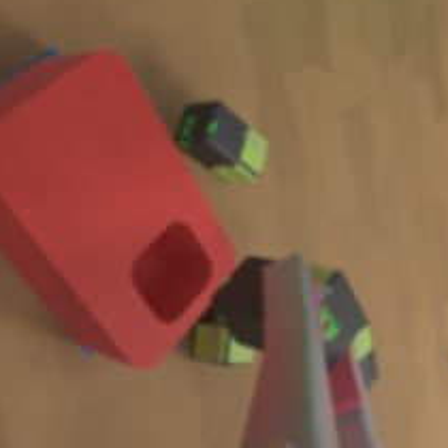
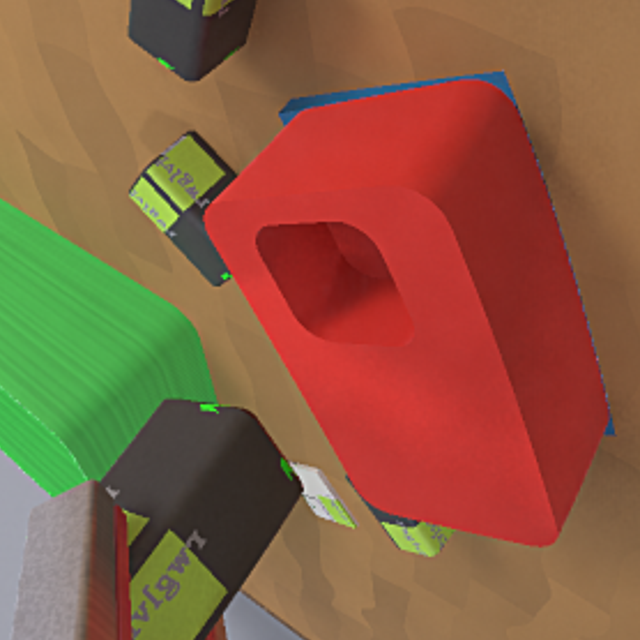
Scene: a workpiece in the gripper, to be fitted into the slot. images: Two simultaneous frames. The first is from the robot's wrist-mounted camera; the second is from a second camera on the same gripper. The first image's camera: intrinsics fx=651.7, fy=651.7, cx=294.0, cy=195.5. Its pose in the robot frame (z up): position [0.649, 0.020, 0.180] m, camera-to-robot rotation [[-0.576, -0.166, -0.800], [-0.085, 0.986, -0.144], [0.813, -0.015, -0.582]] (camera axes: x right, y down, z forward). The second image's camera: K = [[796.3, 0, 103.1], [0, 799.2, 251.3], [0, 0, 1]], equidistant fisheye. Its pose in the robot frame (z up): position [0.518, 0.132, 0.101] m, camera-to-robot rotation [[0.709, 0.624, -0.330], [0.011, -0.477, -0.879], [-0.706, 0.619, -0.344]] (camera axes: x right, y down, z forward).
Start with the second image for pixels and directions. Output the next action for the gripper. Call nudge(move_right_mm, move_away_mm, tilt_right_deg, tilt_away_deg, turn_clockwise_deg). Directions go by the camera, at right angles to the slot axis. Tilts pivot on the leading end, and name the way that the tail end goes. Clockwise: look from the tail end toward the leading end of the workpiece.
nudge(-2.8, 3.1, -4, 0, 0)

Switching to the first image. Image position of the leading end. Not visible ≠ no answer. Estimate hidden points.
[243, 299]

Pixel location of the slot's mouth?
[174, 272]

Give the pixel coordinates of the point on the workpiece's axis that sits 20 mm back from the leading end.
[296, 312]

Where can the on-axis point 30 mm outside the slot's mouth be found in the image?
[243, 287]

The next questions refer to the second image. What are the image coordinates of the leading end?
[236, 441]

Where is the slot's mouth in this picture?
[333, 286]

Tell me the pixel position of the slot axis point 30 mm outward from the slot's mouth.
[230, 418]

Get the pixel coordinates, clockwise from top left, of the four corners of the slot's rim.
[243, 226], [365, 219], [425, 349], [307, 340]

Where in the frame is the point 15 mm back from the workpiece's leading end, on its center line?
[176, 524]

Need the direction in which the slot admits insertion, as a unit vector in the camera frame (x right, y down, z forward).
[0.64, -0.62, 0.45]

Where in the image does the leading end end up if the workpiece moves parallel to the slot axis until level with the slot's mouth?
[353, 288]

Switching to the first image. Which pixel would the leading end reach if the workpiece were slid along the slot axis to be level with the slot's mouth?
[164, 281]
